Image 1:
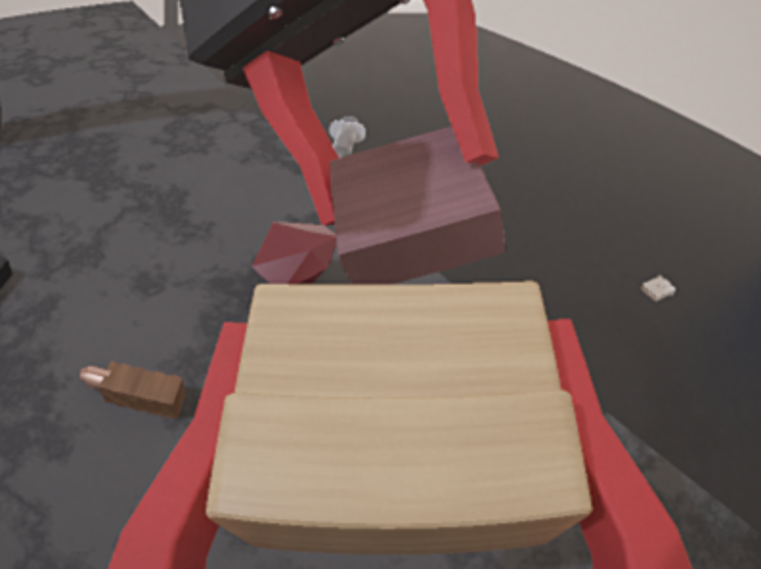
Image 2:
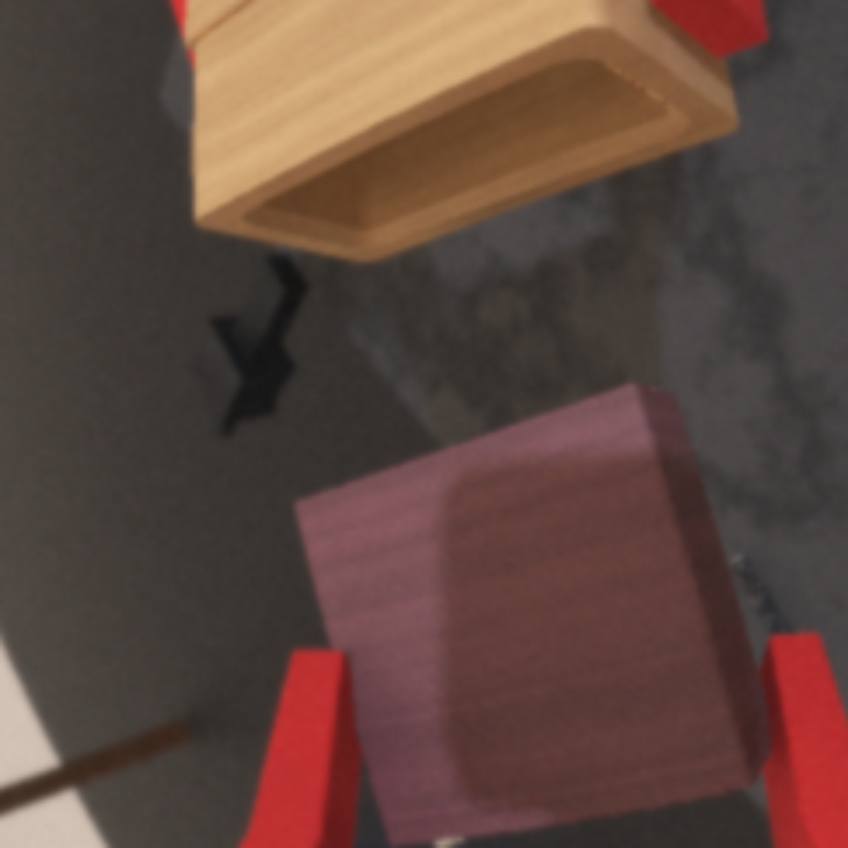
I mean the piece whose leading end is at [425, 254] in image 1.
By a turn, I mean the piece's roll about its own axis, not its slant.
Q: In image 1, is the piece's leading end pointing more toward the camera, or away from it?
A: toward
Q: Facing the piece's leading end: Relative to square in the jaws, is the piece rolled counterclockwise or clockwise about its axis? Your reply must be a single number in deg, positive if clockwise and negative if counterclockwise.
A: 22
